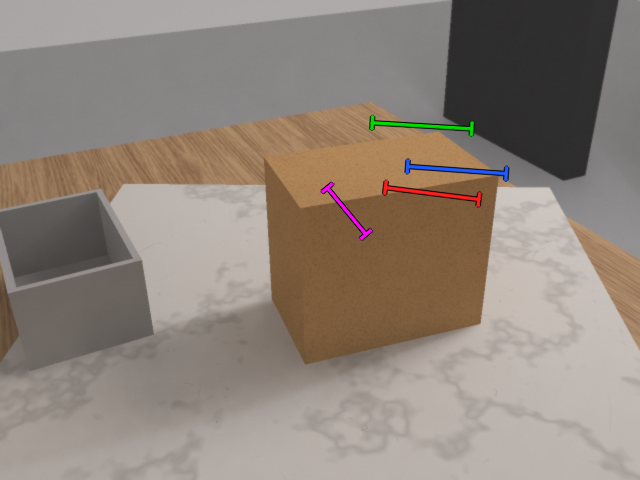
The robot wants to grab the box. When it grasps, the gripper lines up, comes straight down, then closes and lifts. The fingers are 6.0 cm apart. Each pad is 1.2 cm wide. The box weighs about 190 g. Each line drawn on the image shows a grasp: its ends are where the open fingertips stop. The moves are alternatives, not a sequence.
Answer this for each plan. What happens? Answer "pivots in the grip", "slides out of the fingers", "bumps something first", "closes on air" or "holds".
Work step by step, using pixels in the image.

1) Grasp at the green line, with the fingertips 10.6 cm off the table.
Open fingertips: (372, 122) and (471, 128)
Way in: clear.
Between the pads: nothing. They close 0.7 cm short of it.
Answer: closes on air

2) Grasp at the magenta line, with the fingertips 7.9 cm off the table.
Open fingertips: (327, 187) and (365, 234)
Way in: a finger hits the box at (317, 158).
Answer: bumps something first
